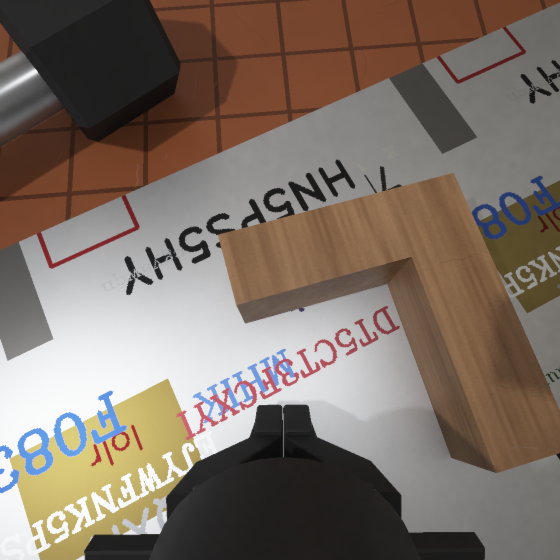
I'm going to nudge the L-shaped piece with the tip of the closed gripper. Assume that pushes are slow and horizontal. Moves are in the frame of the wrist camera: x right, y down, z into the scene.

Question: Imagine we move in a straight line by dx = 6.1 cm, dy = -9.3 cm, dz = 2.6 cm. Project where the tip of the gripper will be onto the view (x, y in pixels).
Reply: (426, 194)

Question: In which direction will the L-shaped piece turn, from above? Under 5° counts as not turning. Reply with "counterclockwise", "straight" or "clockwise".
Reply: clockwise

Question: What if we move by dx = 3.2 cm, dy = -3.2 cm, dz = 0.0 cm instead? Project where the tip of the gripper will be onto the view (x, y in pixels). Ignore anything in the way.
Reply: (371, 351)

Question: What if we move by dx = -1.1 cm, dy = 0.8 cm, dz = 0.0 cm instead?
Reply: (253, 462)

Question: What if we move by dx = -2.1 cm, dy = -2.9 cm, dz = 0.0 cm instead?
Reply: (224, 360)
